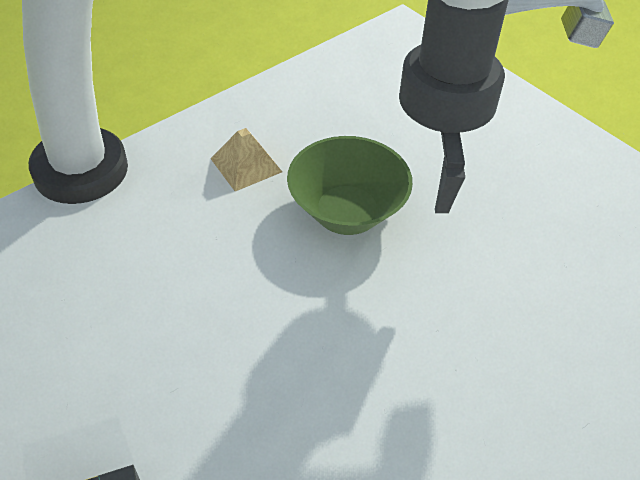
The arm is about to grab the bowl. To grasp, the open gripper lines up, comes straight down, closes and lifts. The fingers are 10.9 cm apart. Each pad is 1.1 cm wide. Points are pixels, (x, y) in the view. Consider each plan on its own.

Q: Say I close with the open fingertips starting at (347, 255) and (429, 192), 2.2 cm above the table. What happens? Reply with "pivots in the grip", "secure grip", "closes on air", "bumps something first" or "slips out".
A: slips out

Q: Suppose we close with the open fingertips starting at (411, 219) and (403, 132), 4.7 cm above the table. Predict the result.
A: The fingers miss it, and close on air.
